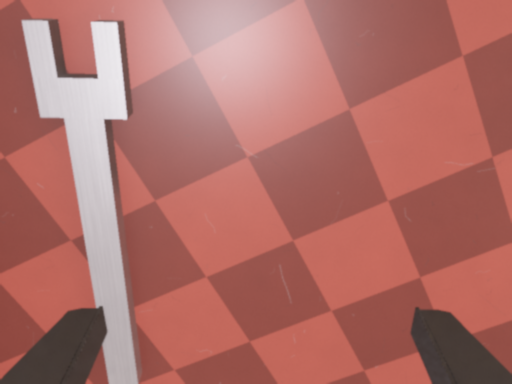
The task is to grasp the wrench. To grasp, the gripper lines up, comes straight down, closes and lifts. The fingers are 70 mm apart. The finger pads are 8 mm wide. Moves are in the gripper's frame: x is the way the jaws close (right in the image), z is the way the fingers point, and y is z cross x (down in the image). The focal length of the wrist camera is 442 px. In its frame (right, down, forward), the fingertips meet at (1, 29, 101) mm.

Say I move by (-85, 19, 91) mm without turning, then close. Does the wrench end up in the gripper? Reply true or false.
false
